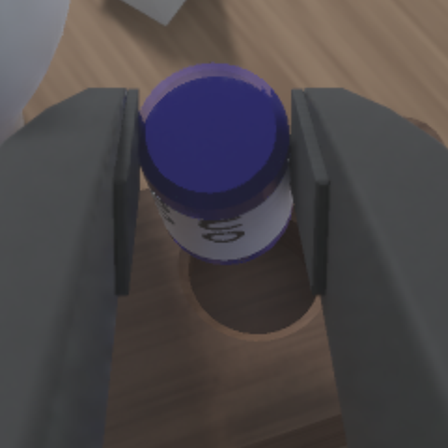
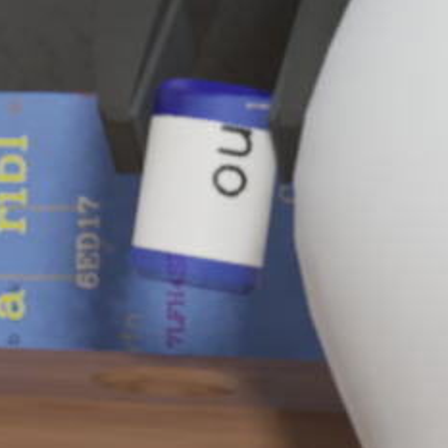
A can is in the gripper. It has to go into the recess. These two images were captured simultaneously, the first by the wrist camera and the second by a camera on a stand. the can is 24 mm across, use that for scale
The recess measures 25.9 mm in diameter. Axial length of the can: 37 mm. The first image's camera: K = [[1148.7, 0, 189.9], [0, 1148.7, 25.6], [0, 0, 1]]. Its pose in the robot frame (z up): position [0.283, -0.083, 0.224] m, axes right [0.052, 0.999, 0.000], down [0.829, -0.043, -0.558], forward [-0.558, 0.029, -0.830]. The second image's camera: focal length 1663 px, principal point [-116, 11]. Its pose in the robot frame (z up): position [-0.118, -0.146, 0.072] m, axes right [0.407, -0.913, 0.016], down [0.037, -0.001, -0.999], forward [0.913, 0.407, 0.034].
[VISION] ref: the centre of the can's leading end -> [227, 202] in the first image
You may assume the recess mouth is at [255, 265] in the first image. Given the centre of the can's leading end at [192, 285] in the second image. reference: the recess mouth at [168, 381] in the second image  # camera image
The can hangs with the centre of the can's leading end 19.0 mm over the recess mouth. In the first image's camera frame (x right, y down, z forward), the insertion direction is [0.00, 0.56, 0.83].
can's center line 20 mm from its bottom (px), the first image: [218, 166]
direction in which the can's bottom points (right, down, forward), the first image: [0.10, 0.43, 0.90]
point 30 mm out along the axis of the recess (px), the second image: [169, 223]
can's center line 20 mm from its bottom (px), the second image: [208, 180]
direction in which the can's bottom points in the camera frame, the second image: [-0.17, 0.98, -0.11]
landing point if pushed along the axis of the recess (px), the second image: [191, 388]
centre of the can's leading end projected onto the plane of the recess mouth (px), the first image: [224, 244]
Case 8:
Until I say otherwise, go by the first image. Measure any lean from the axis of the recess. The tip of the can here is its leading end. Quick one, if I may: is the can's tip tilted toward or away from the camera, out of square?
Away
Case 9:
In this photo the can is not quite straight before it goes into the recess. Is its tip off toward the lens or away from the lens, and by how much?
Away from the lens, 9°
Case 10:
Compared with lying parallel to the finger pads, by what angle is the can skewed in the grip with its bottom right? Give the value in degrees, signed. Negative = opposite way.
+6
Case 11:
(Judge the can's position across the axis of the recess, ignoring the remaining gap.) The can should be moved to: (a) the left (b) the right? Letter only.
b
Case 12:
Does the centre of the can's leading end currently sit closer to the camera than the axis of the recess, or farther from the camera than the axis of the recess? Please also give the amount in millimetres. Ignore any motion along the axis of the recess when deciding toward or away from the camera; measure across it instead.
4 mm farther
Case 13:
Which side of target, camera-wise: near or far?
Far.
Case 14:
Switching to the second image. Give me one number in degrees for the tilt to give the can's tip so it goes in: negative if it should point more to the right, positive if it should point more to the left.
-8°
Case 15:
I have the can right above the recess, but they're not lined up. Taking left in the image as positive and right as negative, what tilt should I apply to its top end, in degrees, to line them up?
8°
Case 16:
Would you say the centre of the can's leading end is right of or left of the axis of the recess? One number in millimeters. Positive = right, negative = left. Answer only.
+4
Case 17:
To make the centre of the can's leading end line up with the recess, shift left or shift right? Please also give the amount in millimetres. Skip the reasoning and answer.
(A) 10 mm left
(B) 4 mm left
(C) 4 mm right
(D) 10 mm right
B
